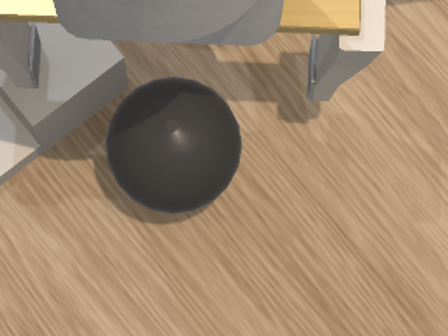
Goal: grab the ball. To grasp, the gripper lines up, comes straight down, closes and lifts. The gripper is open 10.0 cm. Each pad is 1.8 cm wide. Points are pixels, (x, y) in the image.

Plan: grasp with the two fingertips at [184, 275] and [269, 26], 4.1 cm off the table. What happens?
It slips out of the fingers as they lift.
